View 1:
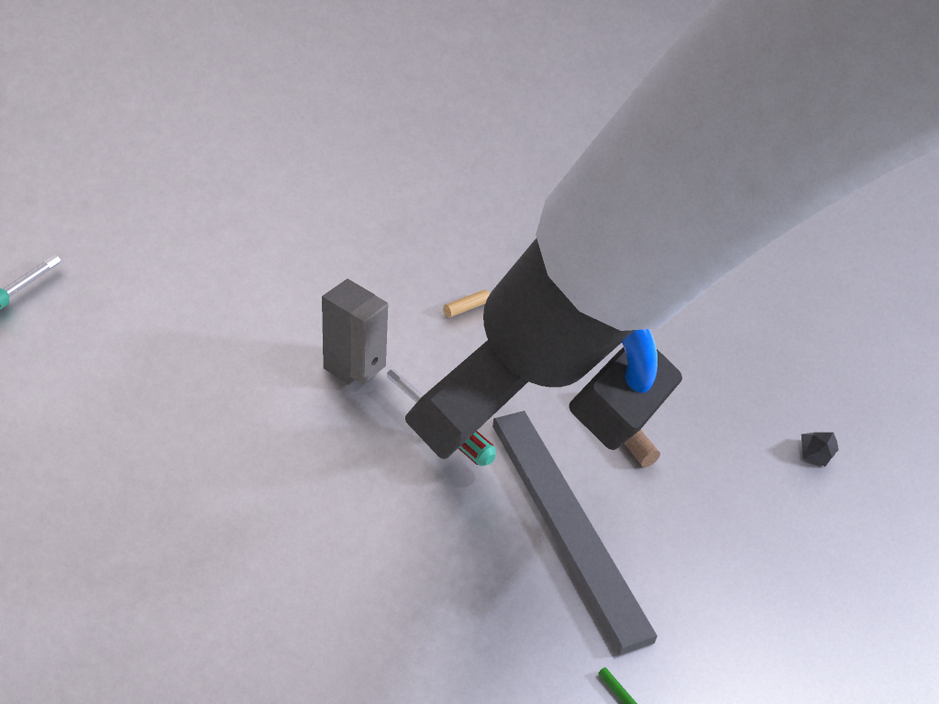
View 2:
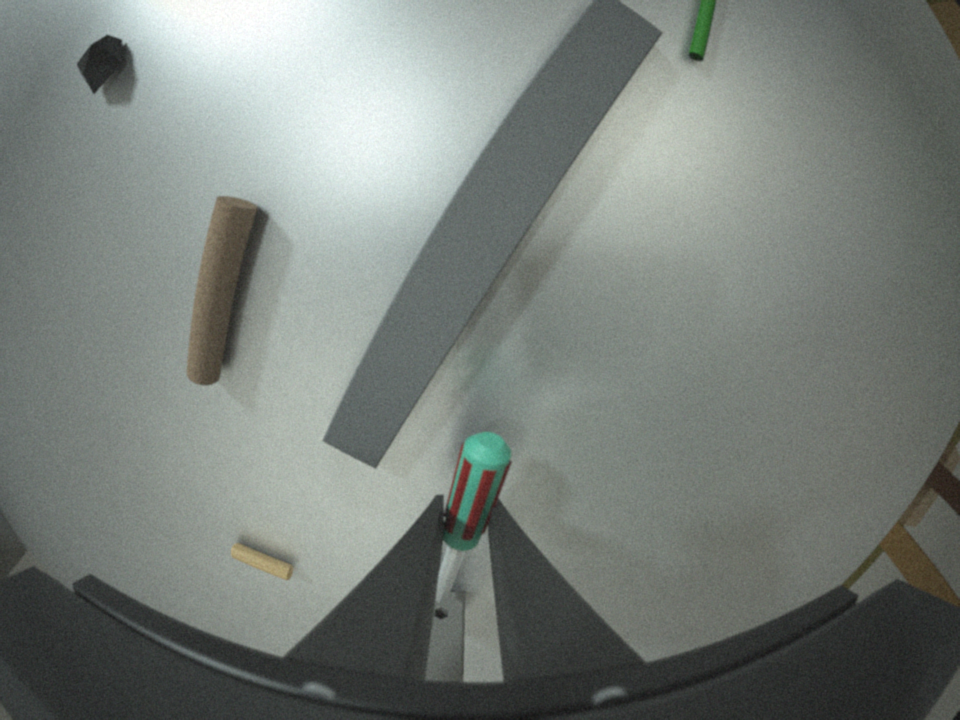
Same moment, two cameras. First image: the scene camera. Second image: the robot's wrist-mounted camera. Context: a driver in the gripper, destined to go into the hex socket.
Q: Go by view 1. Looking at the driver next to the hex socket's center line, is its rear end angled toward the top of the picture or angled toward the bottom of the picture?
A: down
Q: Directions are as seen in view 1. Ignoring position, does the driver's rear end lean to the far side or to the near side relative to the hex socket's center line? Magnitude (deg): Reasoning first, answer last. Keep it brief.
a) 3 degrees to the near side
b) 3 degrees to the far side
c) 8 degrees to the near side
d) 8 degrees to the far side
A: Leading end at (390, 372)
50 mm back along its center line: (443, 419)
If it were straight, that would be at (454, 412)
The difference has a component of 4.6 px to the near side
At about 0.64 px/mm, that's 4.6 / 0.64 = 7.2 mm
Its rear end leans asin(7.2 / 50) = 8° that way, so its leading end points to the far side
Answer: c
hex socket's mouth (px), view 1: (374, 361)
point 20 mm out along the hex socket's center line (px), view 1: (399, 377)
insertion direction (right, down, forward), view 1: [-0.79, -0.47, 0.39]
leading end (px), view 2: (439, 597)
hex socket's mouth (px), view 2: (441, 612)
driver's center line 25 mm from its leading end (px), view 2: (449, 568)
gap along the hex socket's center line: 12.1 mm
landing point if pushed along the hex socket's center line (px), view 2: (440, 609)
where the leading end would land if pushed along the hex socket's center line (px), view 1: (375, 363)
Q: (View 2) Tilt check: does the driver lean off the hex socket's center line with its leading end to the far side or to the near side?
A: far side
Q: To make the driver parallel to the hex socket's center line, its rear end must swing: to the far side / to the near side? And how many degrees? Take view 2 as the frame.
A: 3 degrees to the far side
